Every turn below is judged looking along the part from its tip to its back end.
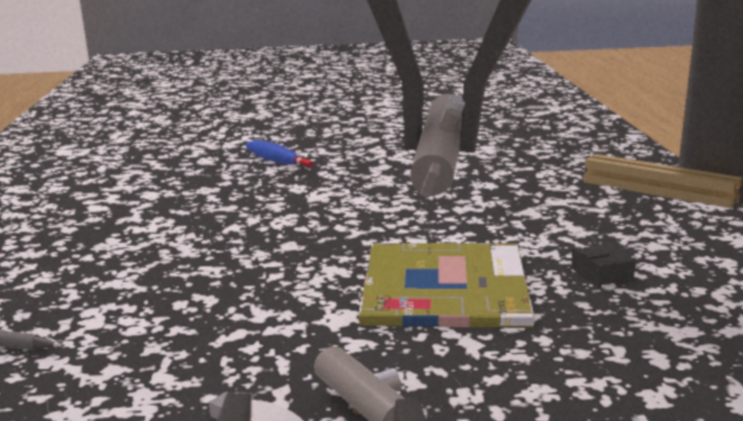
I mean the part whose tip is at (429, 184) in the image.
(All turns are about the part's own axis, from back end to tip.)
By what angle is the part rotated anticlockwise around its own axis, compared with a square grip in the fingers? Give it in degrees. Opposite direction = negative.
-21
